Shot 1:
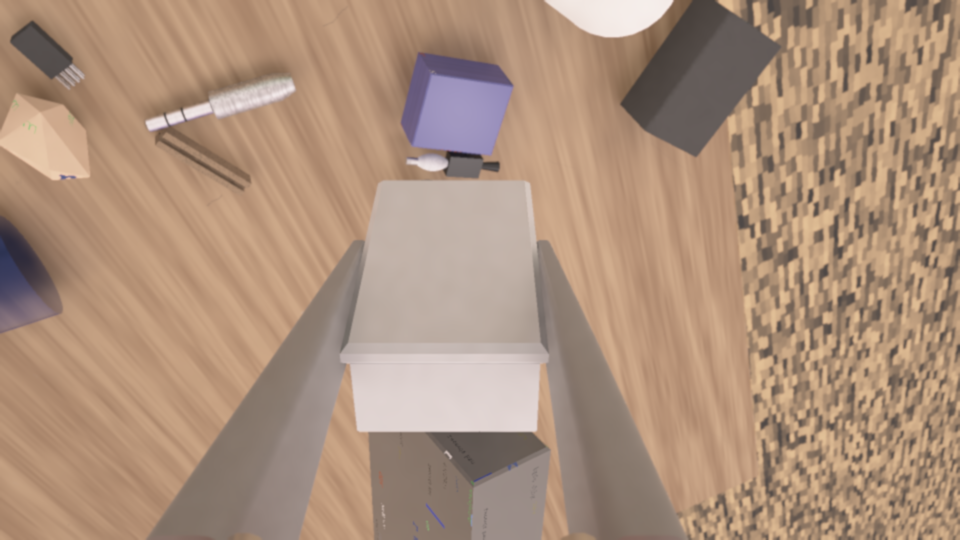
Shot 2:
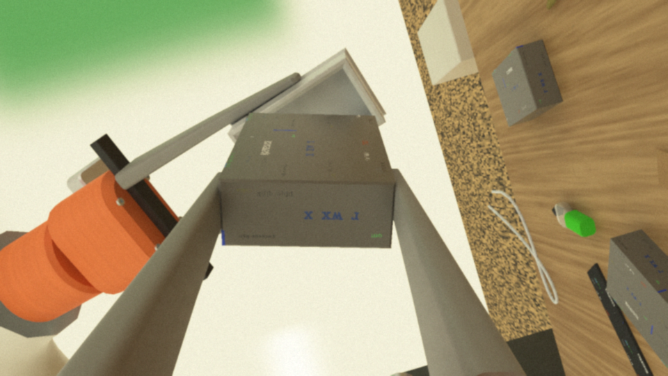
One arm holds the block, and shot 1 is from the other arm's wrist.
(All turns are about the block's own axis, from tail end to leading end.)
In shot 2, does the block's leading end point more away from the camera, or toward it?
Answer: Away
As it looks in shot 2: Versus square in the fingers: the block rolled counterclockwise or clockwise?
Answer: Clockwise
